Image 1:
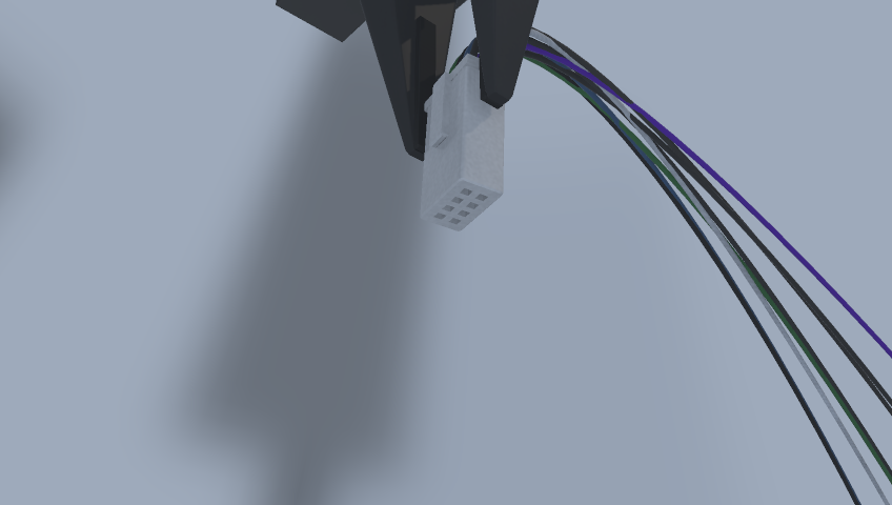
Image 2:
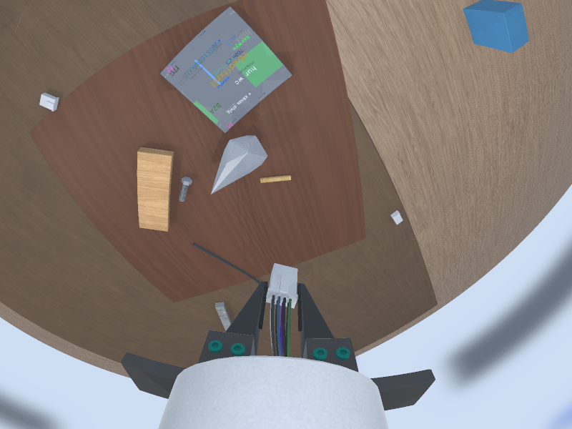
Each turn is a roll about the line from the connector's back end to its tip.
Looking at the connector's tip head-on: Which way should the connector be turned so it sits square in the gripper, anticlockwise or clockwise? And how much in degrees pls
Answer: clockwise, 12°
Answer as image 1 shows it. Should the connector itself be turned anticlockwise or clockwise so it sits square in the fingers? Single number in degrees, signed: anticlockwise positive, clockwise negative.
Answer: -12
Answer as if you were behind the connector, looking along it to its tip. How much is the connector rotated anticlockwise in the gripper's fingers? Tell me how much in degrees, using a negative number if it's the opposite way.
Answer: -12
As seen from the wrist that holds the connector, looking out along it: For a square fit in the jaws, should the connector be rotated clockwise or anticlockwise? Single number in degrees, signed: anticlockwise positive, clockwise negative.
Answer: 12
